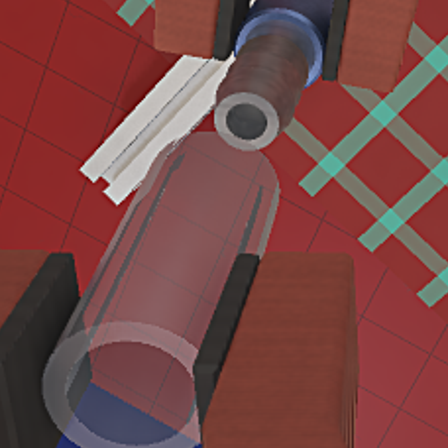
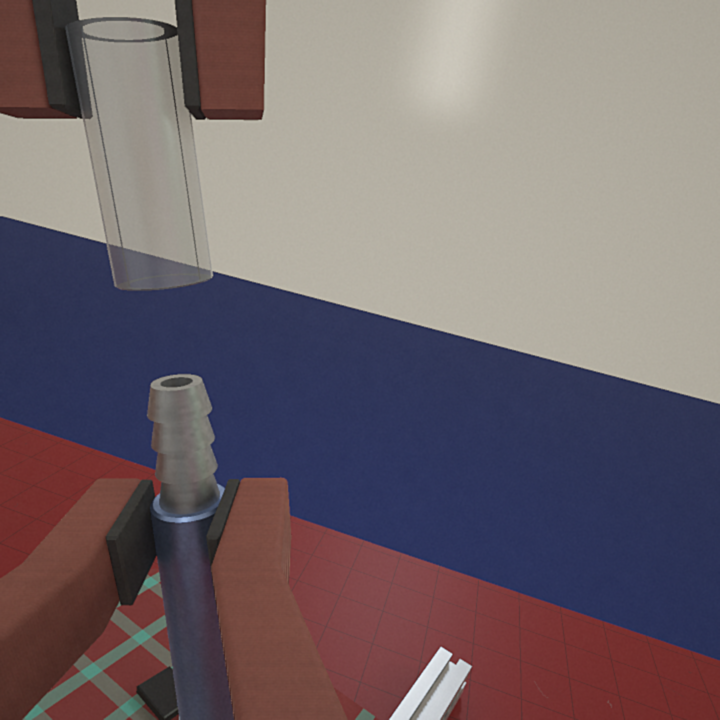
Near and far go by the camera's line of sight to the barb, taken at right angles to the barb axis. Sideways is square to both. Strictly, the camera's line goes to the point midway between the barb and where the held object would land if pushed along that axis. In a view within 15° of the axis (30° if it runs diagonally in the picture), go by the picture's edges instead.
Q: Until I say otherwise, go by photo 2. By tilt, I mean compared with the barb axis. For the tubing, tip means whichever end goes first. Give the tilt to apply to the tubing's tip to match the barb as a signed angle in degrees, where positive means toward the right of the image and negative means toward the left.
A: -2.6°
